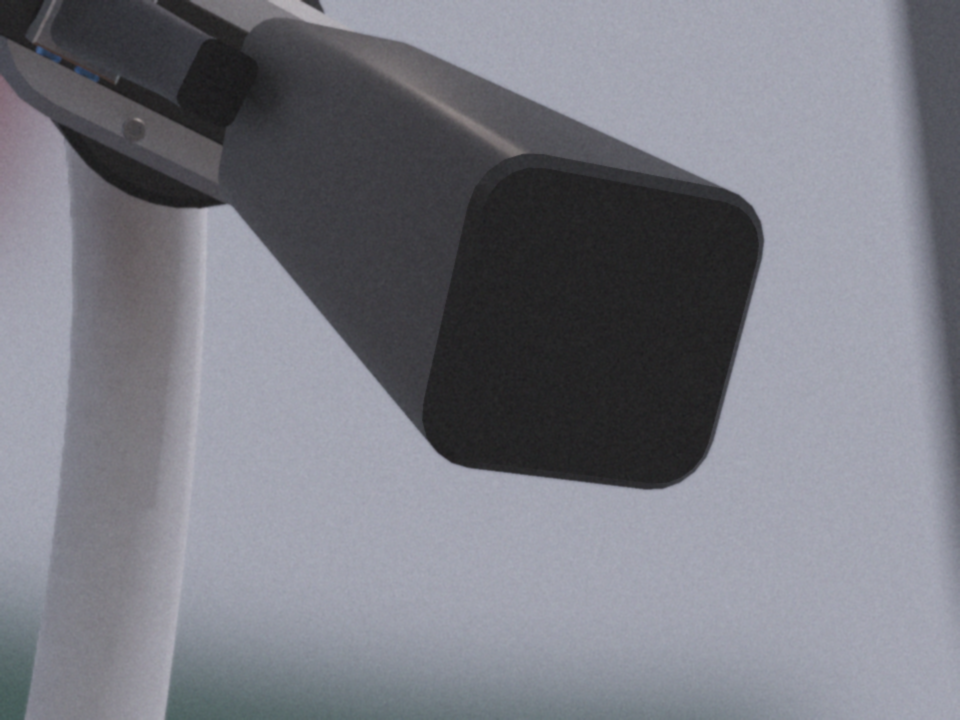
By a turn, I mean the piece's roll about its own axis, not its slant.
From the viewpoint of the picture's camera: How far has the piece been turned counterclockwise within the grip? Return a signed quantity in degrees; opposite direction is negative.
16
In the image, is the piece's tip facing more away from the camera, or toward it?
Toward
